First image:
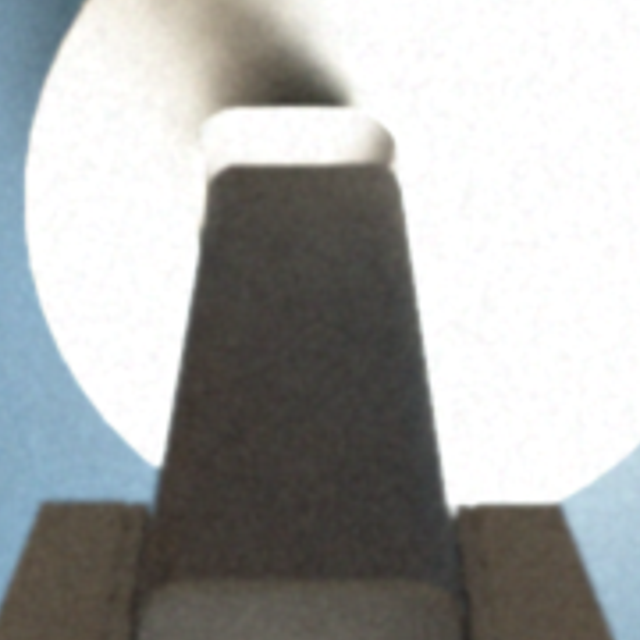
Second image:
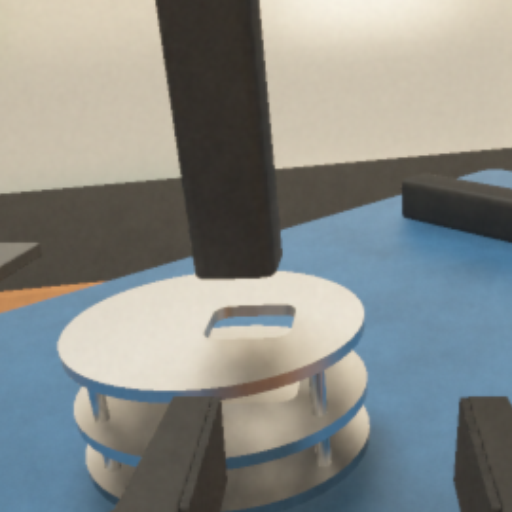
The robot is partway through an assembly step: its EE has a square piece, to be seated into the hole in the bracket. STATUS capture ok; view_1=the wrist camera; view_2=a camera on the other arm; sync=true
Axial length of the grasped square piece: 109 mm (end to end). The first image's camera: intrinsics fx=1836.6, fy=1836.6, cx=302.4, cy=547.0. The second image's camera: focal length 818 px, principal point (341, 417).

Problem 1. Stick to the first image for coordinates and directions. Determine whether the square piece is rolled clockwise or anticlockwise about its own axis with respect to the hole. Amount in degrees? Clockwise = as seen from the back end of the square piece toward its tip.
0°
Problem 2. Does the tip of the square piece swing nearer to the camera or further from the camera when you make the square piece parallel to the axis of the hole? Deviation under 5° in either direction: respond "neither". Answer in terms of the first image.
neither
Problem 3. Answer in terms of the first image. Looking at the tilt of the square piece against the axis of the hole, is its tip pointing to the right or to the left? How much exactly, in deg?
0°
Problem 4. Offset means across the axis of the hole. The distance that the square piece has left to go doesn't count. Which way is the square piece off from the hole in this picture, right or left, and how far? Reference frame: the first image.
Right, 1.2 mm
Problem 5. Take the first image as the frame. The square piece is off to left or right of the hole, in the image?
Right
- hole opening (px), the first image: (296, 213)
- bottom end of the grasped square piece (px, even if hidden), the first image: (305, 256)
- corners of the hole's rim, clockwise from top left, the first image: (191, 110), (401, 110), (396, 309), (196, 309)
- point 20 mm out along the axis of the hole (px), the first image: (296, 261)
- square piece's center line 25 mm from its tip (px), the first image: (304, 326)
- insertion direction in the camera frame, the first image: [0.00, -0.47, 0.88]
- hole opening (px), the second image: (251, 321)
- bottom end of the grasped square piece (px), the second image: (240, 266)
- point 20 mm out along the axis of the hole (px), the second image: (243, 262)
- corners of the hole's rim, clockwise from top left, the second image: (216, 306), (297, 303), (289, 337), (200, 340)
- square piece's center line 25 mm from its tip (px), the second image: (231, 186)
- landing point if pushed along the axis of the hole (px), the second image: (247, 321)
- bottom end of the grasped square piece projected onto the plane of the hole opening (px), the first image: (305, 211)
